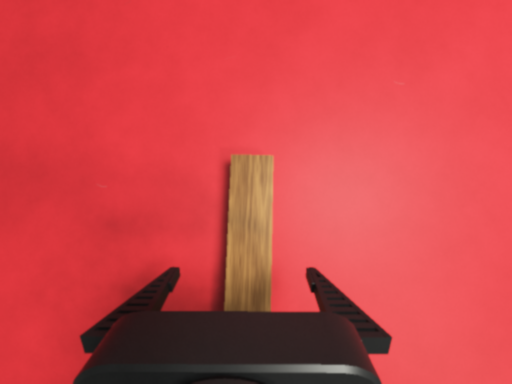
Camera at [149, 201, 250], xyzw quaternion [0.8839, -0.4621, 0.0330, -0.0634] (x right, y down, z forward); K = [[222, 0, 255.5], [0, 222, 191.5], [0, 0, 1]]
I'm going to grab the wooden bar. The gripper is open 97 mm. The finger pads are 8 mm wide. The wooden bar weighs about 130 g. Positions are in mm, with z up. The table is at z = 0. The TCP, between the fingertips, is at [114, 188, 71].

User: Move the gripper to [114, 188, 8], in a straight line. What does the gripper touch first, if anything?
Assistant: Nothing

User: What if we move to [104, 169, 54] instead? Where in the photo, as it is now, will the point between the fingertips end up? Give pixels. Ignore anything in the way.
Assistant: [256, 291]

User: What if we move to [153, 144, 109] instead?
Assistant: [335, 272]

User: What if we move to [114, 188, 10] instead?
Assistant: [246, 259]

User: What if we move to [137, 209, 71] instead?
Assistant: [238, 230]

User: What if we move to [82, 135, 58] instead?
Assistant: [274, 342]

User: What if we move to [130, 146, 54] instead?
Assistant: [296, 280]

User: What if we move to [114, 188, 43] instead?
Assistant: [244, 264]

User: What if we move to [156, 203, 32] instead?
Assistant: [258, 216]
